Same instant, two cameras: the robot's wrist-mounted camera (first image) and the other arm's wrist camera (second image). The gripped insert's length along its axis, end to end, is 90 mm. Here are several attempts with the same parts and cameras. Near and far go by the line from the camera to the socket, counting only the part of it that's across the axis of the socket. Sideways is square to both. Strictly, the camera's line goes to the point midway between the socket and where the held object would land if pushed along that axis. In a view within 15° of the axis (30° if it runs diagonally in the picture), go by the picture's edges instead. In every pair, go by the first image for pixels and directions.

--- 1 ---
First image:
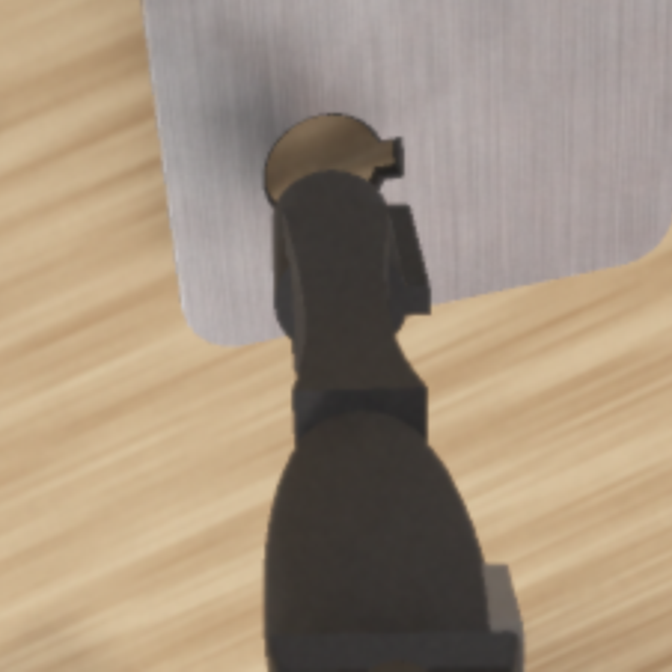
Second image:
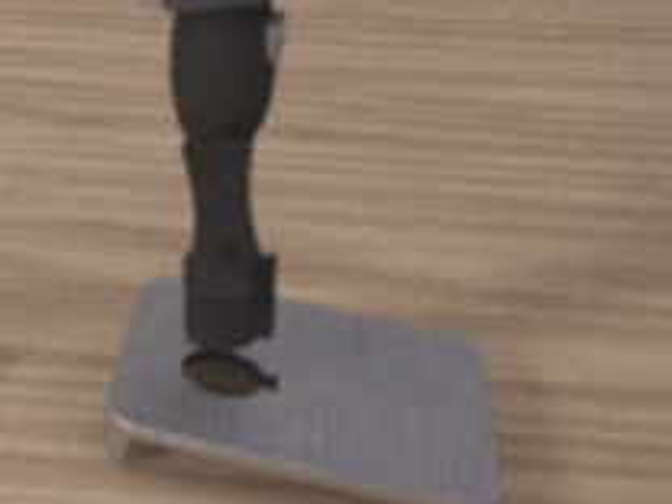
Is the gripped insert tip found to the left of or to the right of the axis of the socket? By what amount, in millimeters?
left, 2.6 mm
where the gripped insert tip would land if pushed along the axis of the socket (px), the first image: [309, 180]

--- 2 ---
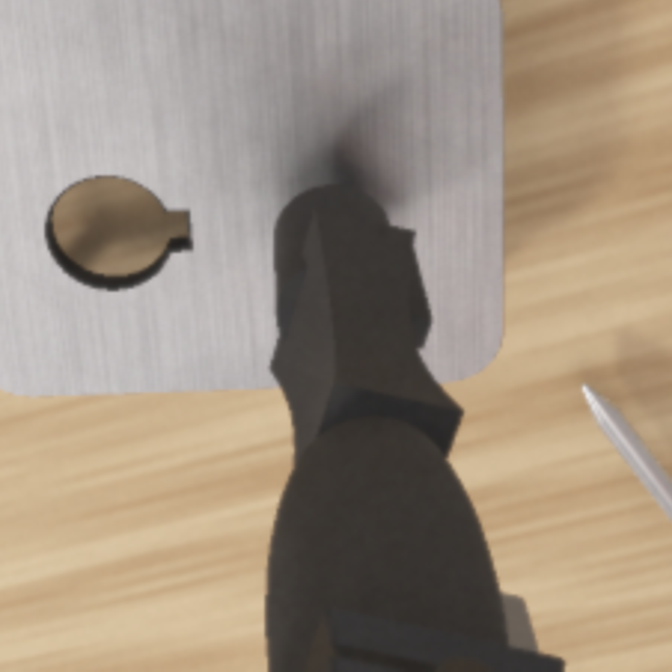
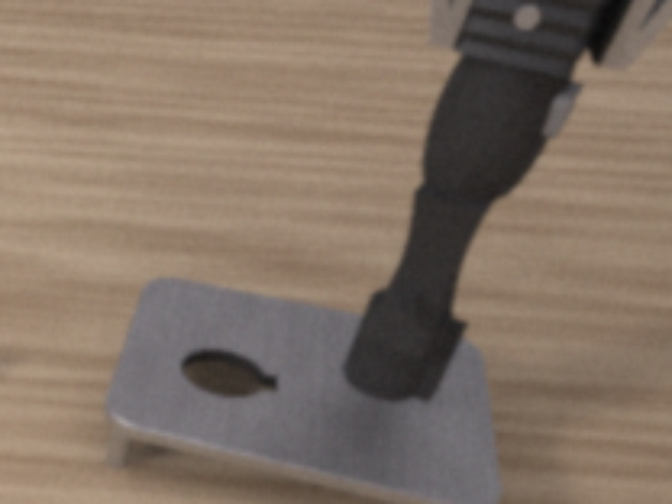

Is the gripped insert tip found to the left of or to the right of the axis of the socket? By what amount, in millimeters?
right, 30.9 mm

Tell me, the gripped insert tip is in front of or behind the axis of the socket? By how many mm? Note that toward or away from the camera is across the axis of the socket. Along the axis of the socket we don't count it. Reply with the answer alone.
in front, 6.0 mm
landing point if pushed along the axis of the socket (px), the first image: [329, 213]

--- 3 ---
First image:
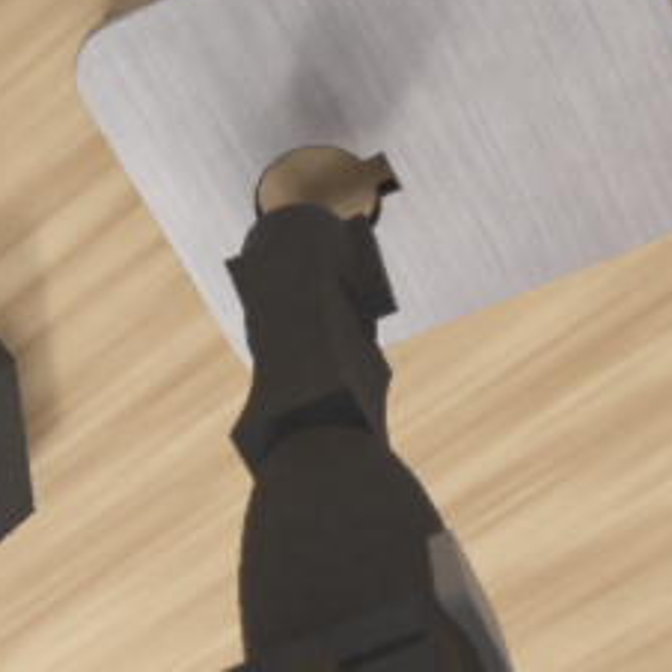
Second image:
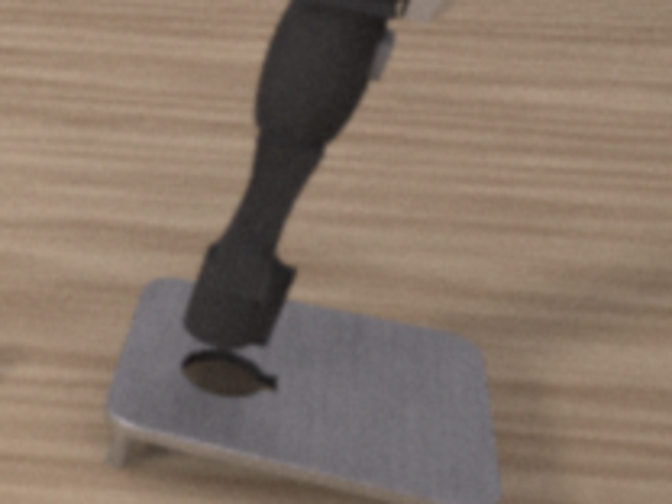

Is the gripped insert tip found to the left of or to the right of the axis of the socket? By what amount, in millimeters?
left, 3.3 mm

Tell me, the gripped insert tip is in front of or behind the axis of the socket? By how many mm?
behind, 1.4 mm
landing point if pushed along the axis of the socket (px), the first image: [296, 212]

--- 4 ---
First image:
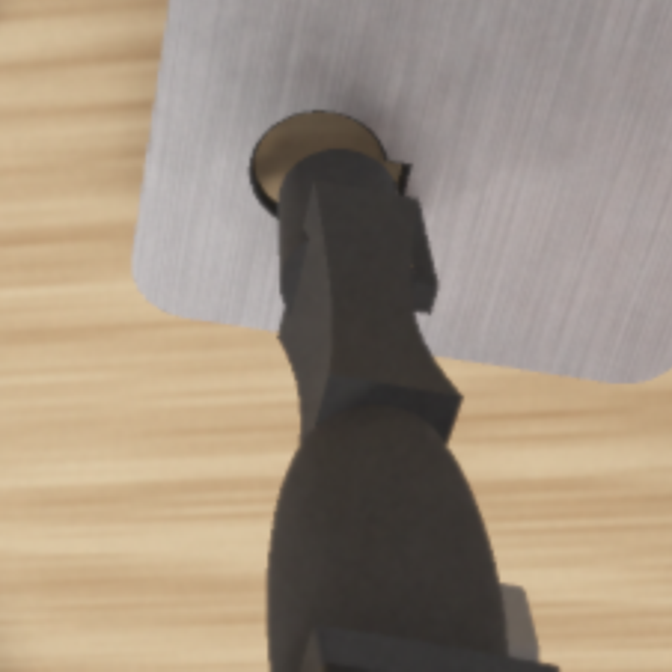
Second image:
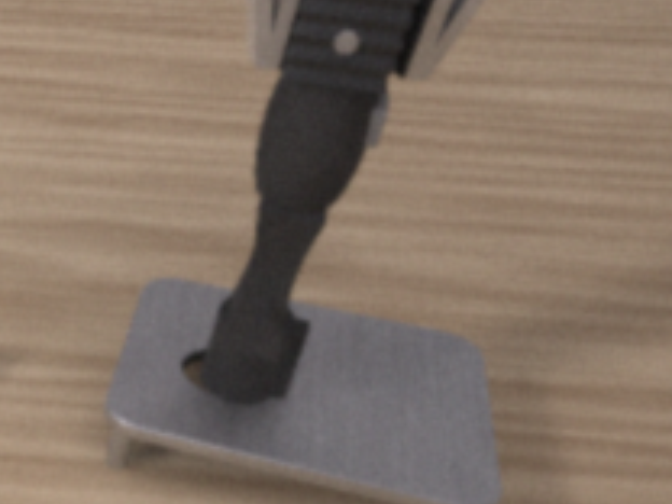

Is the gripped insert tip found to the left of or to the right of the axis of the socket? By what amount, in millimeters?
right, 2.2 mm

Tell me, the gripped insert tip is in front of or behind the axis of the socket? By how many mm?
behind, 4.1 mm
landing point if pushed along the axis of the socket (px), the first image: [337, 197]
